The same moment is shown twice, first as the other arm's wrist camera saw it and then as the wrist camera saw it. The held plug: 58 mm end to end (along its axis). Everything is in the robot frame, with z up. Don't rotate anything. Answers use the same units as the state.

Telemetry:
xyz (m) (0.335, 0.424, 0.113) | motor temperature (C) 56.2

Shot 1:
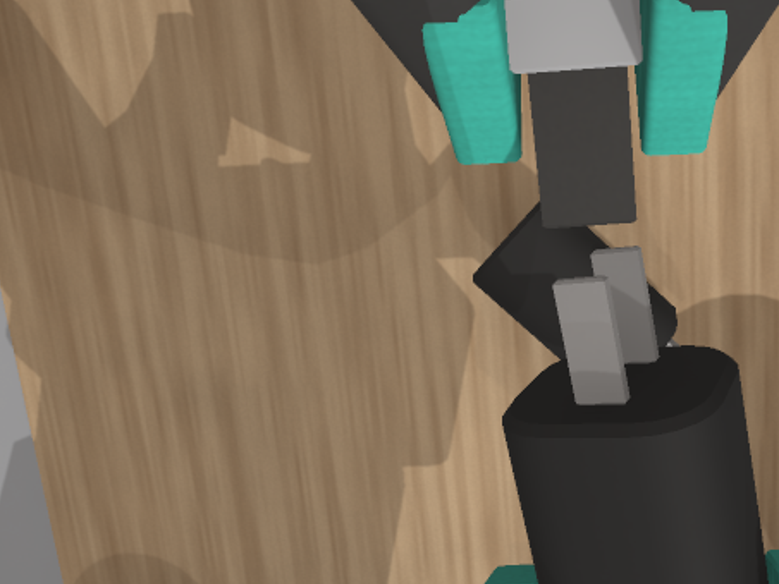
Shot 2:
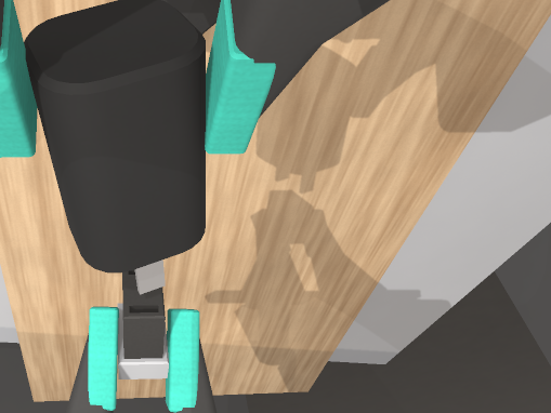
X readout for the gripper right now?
0.335 m
